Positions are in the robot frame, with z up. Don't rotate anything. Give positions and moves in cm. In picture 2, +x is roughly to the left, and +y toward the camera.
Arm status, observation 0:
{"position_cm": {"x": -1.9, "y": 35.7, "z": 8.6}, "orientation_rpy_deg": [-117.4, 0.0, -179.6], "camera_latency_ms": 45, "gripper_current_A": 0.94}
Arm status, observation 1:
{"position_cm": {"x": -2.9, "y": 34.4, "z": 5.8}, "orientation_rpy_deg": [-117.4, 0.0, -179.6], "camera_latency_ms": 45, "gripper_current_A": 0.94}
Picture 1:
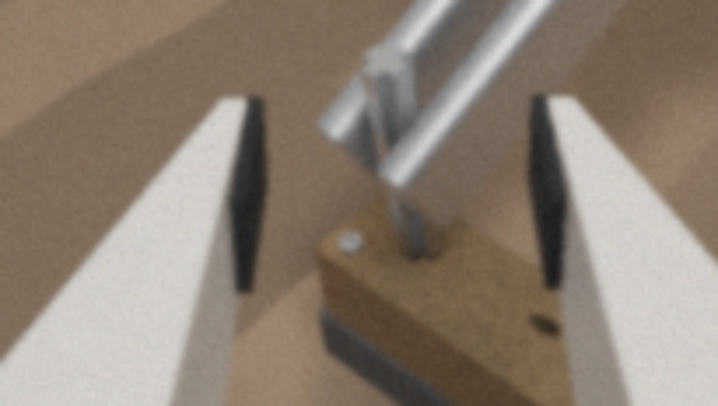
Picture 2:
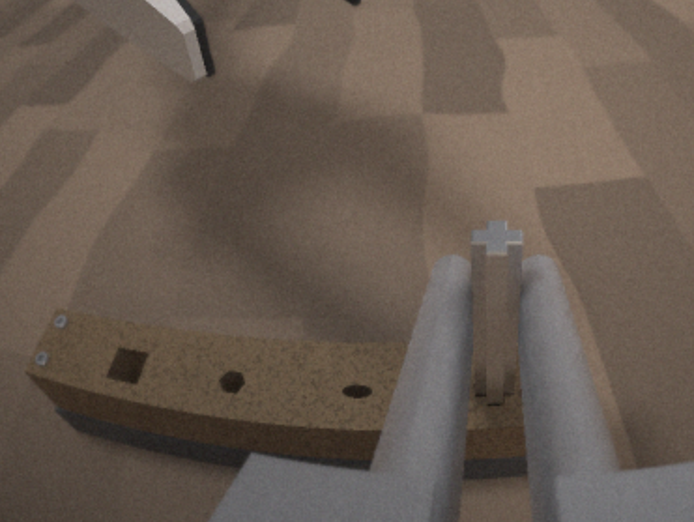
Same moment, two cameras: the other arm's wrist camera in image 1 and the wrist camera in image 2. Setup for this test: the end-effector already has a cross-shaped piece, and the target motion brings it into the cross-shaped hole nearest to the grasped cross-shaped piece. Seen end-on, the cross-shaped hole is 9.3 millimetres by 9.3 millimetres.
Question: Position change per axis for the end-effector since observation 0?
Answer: {"x": -1.0, "y": -1.3, "z": -2.8}
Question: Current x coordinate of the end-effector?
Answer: -2.9 cm
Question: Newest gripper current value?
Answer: 0.94 A
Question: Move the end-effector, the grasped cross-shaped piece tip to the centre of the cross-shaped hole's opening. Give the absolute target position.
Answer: {"x": -2.9, "y": 34.4, "z": 5.8}
